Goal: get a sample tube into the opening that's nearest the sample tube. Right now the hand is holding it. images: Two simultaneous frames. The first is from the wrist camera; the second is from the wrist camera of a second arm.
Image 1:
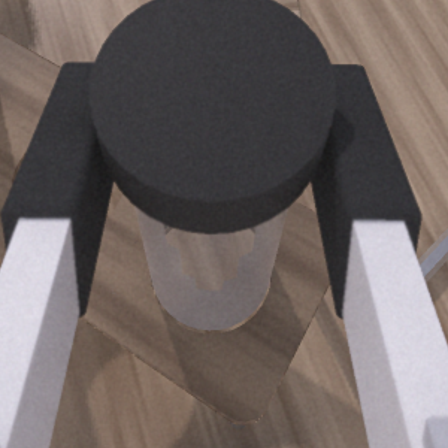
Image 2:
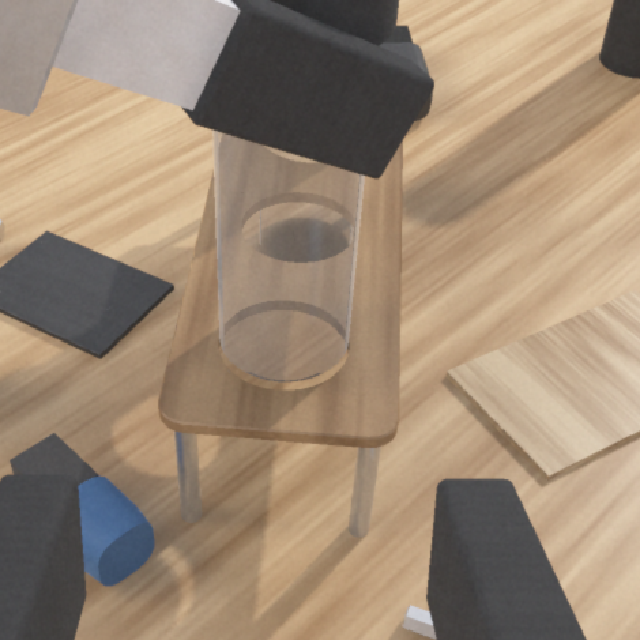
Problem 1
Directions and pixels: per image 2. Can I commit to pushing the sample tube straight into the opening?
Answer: Yes. It's lined up and straight, so slide it straight in.
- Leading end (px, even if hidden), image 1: (210, 267)
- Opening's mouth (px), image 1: (210, 268)
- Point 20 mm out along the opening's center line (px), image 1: (211, 241)
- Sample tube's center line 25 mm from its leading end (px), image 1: (211, 232)
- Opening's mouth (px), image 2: (283, 343)
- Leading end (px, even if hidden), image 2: (284, 338)
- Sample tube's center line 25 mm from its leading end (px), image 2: (286, 249)
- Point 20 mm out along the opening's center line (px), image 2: (286, 273)
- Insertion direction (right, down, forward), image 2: [-0.01, 0.68, 0.73]
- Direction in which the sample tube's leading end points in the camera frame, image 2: [-0.01, 0.68, 0.73]
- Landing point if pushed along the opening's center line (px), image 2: (283, 343)
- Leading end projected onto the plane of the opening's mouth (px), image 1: (210, 268)
